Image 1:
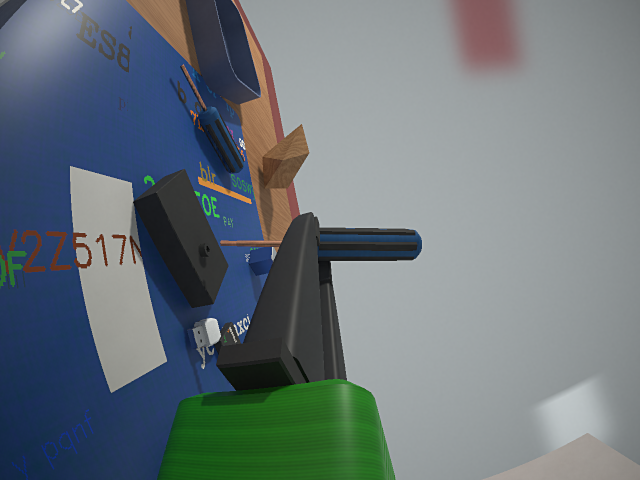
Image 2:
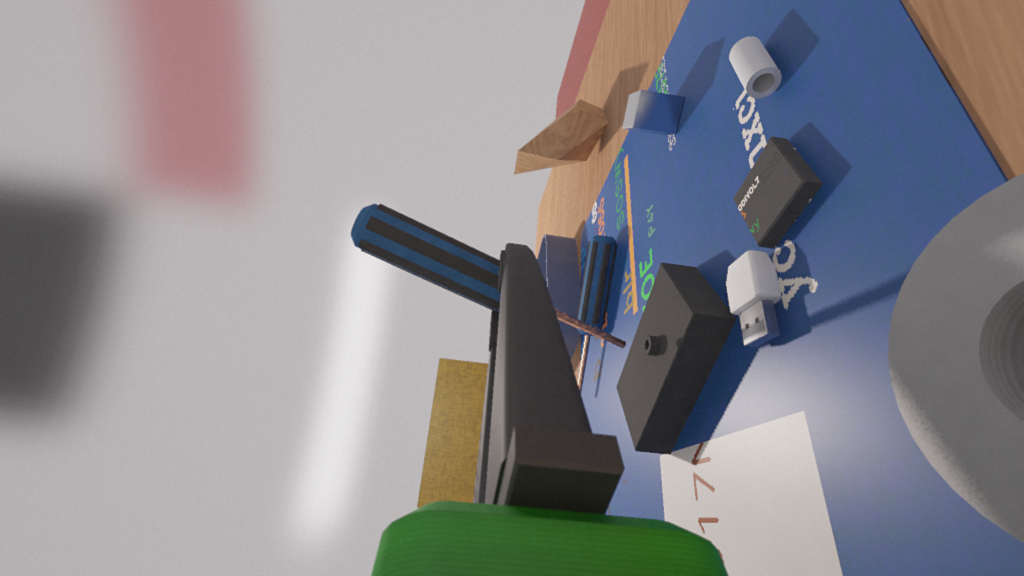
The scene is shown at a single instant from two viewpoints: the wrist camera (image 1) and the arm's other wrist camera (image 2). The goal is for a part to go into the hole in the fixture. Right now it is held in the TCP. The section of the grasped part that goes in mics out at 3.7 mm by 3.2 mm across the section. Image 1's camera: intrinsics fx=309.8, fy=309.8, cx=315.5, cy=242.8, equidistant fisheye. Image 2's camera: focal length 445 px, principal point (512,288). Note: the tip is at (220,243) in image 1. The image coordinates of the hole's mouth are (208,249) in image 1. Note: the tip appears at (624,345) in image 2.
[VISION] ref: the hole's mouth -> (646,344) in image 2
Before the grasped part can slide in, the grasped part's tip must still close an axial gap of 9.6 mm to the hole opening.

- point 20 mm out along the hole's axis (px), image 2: (601,339)
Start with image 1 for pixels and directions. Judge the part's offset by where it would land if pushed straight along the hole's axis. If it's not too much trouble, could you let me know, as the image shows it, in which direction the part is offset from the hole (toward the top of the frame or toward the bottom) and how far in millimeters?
Toward the top of the frame, 1.5 mm
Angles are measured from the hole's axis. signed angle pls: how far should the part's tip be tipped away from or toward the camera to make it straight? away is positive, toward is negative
+11.2°
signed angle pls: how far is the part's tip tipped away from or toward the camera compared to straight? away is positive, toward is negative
-11.2°
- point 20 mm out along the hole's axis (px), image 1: (237,241)
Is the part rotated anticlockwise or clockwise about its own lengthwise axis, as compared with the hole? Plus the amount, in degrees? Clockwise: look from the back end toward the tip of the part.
Can't tell exactly from this view: somewhere between 8.0 degrees clockwise and 31.0 degrees anticlockwise. I'd look again from closer, or from another side.
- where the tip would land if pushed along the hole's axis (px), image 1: (207,247)
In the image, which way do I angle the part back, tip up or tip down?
Tip down
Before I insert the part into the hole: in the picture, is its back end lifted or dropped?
Dropped
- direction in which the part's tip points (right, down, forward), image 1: [-1.00, -0.01, -0.08]
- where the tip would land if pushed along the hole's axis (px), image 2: (645,347)
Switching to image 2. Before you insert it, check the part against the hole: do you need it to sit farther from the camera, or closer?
Closer
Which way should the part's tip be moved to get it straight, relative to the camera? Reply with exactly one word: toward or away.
toward
